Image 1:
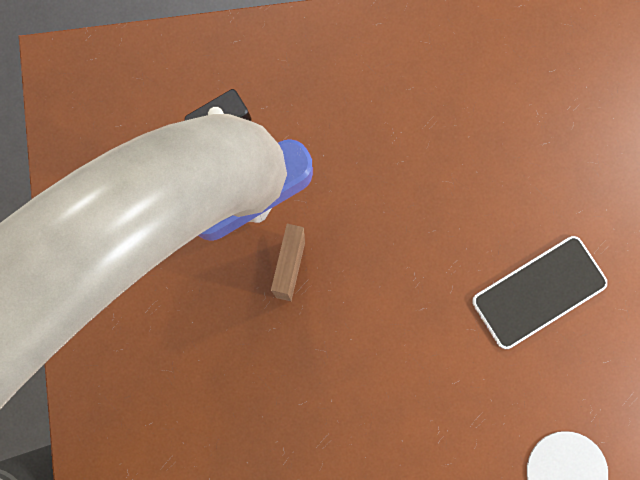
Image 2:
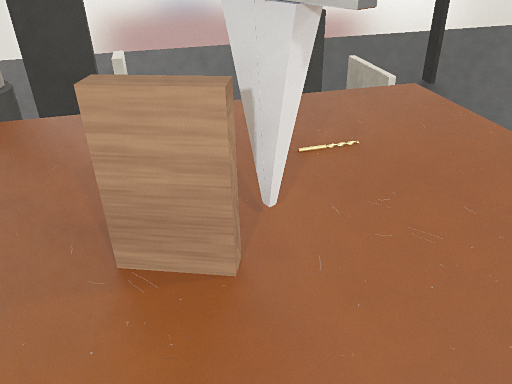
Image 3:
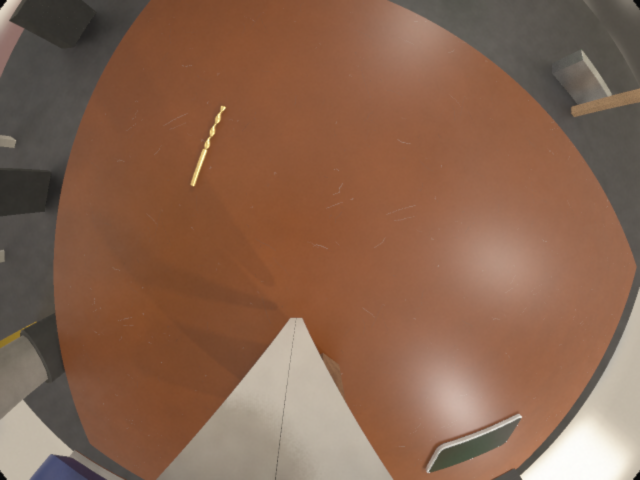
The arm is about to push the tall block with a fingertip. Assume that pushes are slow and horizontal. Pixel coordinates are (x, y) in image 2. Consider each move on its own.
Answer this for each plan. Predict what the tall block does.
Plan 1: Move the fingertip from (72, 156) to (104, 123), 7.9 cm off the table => It starts to tip over.
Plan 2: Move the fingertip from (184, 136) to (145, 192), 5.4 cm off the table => It starts to tip over.
